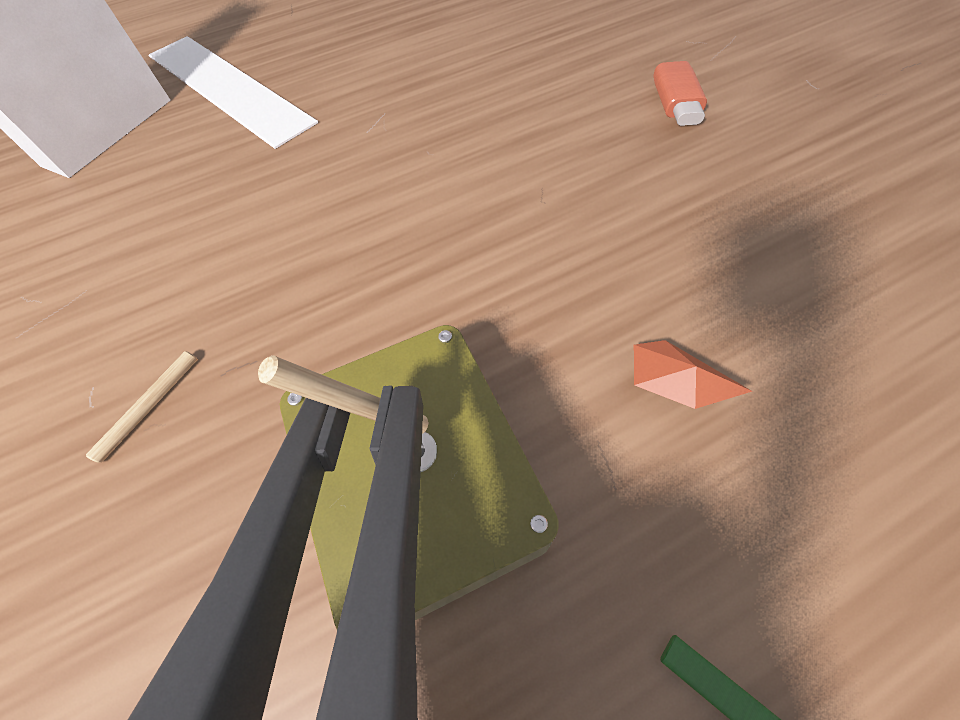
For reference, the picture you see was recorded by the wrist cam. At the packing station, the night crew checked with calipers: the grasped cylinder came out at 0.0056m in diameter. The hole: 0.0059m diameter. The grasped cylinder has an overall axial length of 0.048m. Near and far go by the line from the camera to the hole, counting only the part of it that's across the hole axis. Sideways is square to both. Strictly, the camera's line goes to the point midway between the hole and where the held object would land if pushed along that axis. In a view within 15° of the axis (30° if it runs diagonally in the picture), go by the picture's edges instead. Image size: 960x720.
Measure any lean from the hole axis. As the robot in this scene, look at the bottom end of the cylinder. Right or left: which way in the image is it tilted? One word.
right

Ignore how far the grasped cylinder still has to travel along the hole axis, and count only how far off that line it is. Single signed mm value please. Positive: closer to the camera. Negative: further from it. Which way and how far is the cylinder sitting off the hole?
-0.9

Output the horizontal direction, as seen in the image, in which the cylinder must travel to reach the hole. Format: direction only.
left

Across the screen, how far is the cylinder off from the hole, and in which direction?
4.7 mm to the right
